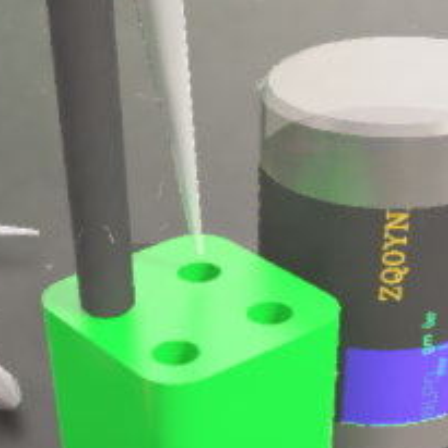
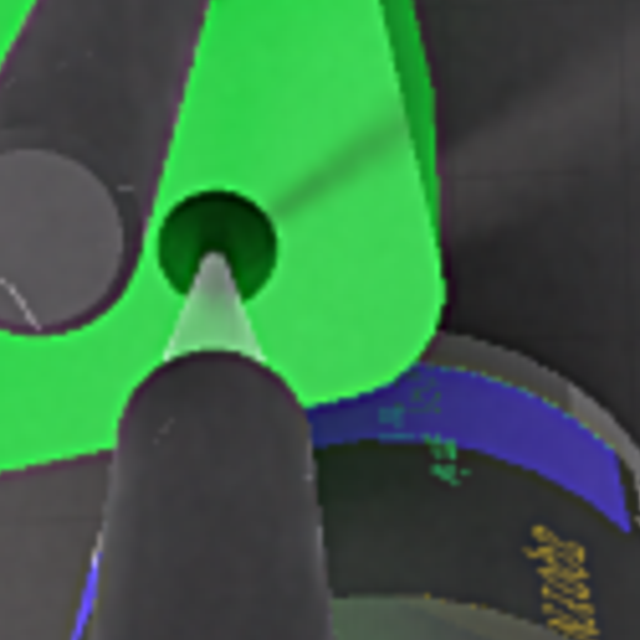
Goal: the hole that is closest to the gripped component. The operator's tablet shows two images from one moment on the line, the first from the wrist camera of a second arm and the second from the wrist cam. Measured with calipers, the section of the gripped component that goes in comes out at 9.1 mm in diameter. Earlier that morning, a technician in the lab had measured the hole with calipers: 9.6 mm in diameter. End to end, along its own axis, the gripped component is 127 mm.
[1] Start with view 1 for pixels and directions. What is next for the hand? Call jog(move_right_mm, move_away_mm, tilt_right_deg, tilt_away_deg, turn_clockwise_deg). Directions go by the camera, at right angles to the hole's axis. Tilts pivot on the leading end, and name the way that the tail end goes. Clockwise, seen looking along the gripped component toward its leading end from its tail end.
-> jog(0.0, 0.0, 7, -1, 0)
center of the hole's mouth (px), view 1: (199, 272)
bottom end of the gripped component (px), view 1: (198, 252)
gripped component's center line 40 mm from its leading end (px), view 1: (167, 55)
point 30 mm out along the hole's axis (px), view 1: (194, 131)
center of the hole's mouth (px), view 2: (217, 248)
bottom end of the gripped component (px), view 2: (214, 265)
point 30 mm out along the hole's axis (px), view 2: (192, 376)
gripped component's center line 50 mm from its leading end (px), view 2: (213, 428)
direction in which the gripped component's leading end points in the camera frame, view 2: [0.01, -0.19, 0.98]
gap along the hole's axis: 4.5 mm
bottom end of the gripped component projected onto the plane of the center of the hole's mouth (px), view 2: (217, 248)
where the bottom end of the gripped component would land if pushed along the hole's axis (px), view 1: (199, 272)
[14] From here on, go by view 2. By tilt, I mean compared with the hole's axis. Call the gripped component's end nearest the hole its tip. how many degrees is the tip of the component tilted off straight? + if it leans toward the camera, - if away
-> -6°
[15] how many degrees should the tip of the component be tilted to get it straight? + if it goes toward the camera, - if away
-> +6°
